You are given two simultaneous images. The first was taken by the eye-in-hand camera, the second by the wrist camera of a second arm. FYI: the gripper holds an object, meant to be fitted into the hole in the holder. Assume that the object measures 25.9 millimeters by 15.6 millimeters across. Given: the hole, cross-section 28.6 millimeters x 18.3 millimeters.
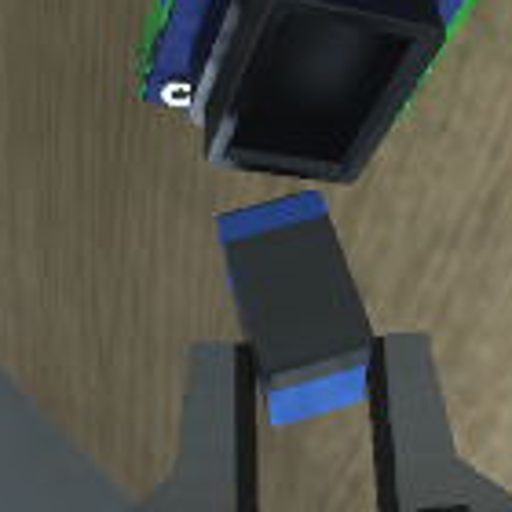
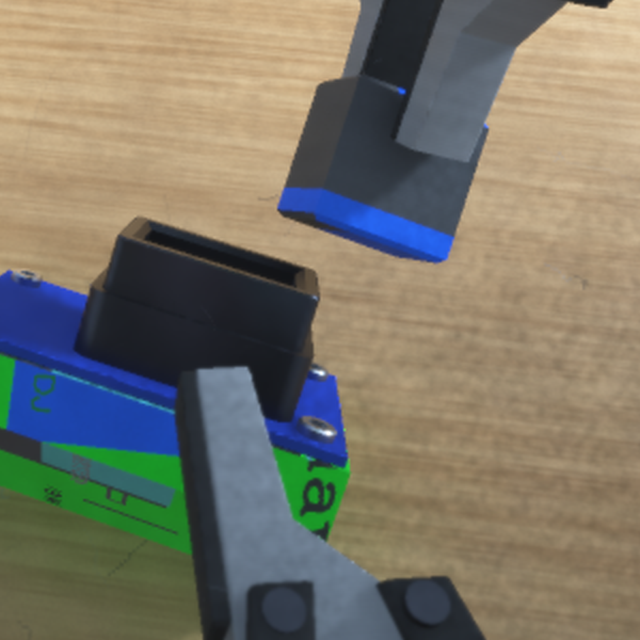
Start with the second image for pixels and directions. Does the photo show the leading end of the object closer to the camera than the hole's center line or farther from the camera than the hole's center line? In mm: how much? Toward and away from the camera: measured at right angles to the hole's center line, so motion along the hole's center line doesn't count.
Closer, 0.1 mm
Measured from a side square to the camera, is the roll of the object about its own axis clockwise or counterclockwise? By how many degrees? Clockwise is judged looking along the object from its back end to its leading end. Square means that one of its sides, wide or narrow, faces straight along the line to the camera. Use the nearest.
Counterclockwise, 27.5°
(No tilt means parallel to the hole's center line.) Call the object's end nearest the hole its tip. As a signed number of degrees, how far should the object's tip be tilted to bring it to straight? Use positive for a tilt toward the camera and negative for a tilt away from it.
-12.8°
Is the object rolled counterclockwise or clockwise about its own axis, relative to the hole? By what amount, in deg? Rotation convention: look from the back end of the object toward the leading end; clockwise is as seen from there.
Counterclockwise, 21.4°
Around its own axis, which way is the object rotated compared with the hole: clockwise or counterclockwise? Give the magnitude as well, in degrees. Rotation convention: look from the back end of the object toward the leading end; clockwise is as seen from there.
Counterclockwise, 21.4°
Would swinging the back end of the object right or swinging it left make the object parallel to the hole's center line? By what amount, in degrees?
Left, 0.3°
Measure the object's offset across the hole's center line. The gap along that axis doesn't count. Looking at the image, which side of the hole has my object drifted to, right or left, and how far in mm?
Right, 22.0 mm
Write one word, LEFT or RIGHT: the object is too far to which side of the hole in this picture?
RIGHT
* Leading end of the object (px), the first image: [269, 240]
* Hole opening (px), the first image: [319, 102]
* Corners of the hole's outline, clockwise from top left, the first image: [292, 21], [416, 46], [340, 170], [231, 154]
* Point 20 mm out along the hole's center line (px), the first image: [335, 214]
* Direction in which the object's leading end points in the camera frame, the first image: [-0.31, -0.82, 0.48]
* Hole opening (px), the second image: [221, 253]
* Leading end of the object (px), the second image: [357, 239]
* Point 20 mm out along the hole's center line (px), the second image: [254, 148]
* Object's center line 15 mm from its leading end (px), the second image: [383, 158]
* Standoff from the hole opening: 9.9 mm
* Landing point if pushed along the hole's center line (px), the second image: [340, 291]
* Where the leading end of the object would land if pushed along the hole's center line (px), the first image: [264, 190]
